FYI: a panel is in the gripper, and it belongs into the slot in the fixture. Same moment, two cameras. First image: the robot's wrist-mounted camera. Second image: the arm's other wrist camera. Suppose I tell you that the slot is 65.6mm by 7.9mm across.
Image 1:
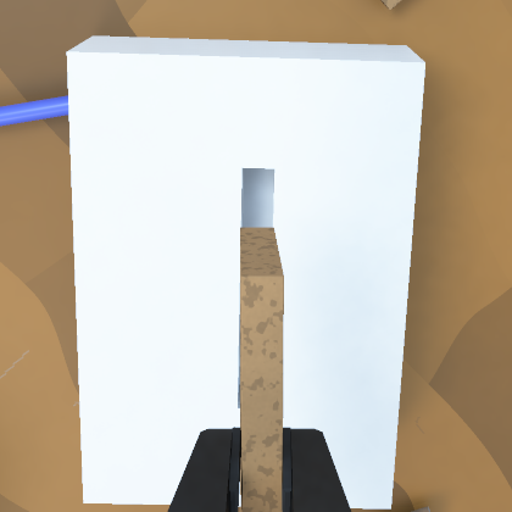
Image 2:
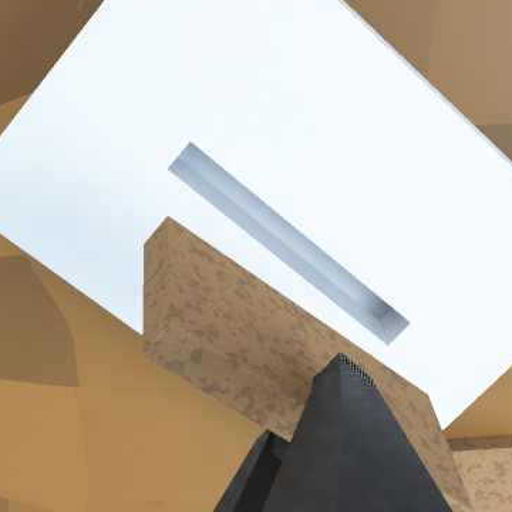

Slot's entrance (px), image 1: (255, 293)
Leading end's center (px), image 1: (256, 379)
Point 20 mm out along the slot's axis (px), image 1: (253, 330)
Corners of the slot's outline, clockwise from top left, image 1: (242, 167), (274, 168), (267, 408), (237, 408)
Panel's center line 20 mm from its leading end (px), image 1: (259, 422)
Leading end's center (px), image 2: (296, 324)
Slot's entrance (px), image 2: (294, 249)
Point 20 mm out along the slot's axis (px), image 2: (300, 284)
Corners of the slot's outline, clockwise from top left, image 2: (190, 141), (411, 322), (387, 345), (167, 168)
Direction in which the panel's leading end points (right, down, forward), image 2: [-0.14, -0.55, 0.82]
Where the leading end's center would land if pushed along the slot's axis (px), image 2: (286, 249)
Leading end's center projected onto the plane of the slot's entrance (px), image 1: (259, 299)
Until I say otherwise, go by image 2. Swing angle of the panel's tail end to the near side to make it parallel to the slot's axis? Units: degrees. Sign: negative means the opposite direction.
7.0
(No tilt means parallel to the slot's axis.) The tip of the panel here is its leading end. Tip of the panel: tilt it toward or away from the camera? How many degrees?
Away, 7.0°
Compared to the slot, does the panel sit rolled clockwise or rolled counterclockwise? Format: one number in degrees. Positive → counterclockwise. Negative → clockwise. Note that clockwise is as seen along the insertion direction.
1.3
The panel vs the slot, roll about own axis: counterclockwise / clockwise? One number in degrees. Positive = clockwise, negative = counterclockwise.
-1.3
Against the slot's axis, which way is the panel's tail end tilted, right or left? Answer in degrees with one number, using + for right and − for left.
2.7
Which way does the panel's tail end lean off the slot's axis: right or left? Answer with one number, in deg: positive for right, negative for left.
2.7
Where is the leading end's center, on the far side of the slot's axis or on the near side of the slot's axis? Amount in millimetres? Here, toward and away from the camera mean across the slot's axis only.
Near side, 0.4 mm
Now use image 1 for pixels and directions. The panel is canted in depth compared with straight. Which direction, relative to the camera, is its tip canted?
Away from the camera
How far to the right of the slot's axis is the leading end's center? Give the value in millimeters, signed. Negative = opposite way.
1.2
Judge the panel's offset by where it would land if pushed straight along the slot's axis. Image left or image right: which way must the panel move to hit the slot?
Image left
